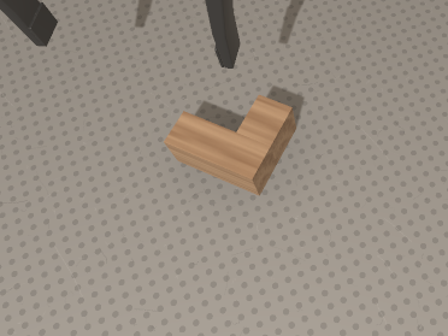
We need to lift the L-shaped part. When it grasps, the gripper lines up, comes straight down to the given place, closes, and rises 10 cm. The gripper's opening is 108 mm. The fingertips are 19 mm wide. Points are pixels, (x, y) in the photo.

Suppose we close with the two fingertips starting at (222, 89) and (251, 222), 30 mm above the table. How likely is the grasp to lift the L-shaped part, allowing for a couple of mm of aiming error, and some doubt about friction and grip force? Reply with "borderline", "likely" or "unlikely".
borderline
